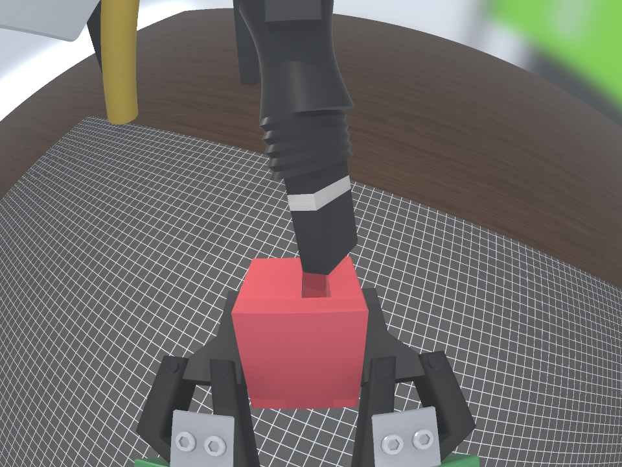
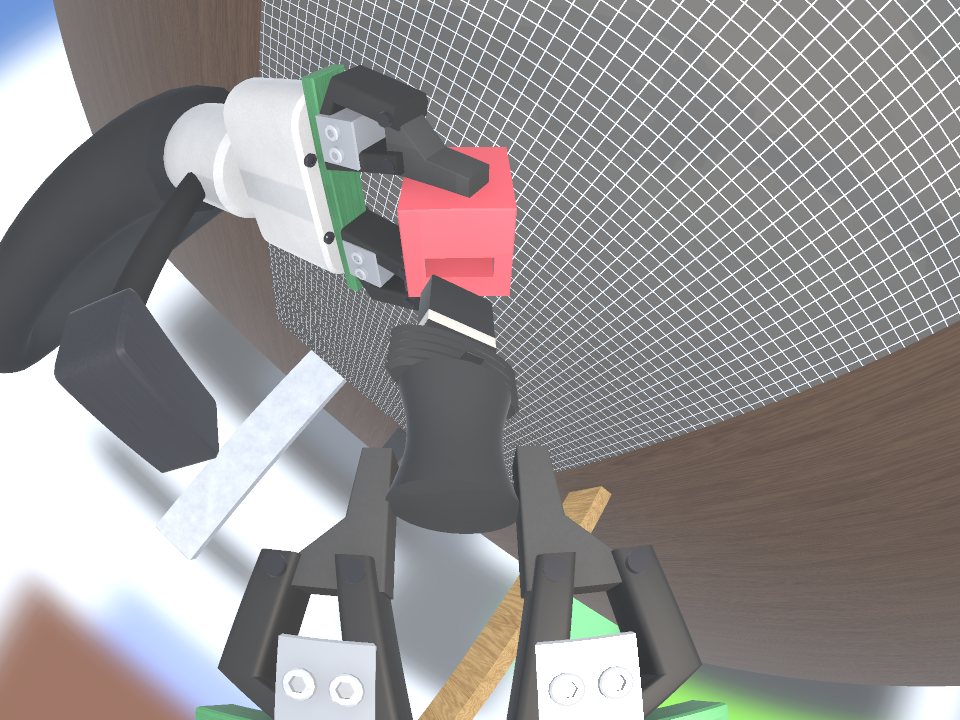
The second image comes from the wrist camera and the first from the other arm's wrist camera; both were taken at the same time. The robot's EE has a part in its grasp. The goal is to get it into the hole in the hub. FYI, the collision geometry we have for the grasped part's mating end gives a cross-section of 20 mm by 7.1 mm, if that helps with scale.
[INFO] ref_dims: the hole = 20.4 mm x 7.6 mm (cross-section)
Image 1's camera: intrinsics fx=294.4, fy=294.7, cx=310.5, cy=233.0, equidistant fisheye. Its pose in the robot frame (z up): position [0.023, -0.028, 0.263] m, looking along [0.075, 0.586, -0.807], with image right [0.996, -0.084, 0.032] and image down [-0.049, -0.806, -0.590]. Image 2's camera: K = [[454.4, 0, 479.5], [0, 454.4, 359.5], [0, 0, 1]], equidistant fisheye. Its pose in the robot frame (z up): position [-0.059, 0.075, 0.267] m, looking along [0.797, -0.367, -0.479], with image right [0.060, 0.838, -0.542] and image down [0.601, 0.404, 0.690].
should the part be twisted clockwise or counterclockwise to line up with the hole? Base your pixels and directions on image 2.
counterclockwise

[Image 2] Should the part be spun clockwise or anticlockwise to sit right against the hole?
anticlockwise

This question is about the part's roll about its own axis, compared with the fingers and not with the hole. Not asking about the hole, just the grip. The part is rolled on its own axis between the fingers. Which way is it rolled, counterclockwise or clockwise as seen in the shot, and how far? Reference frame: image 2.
Clockwise, 31.0°

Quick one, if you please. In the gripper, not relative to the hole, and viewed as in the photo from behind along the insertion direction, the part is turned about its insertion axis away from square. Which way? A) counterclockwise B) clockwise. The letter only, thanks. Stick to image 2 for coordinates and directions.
B

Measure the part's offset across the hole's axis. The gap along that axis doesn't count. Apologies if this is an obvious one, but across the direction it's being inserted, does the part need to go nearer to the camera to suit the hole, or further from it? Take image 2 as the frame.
nearer

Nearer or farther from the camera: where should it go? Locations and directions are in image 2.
nearer

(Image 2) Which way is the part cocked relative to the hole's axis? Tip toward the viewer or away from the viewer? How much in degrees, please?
8.7 deg away

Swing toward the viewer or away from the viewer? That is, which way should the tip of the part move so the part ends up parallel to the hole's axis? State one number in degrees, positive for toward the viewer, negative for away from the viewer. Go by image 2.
+8.7
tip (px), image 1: [332, 257]
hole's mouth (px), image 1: [315, 278]
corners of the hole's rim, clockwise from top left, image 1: [302, 264], [326, 263], [331, 297], [301, 298]
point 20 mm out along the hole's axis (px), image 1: [314, 211]
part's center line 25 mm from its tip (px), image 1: [317, 166]
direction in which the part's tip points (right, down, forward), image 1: [0.17, 0.93, 0.33]
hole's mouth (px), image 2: [459, 267]
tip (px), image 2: [456, 295]
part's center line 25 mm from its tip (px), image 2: [455, 354]
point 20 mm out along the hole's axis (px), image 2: [459, 317]
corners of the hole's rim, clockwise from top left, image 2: [424, 258], [494, 257], [493, 276], [426, 277]
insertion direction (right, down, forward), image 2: [-0.03, -0.80, 0.60]
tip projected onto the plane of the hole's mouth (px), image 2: [456, 279]
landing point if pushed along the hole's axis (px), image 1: [332, 279]

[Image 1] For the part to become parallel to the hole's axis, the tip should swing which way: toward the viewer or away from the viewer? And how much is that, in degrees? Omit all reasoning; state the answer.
0.5 deg toward

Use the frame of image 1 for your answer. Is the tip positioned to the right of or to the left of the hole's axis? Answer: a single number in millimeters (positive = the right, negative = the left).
+5
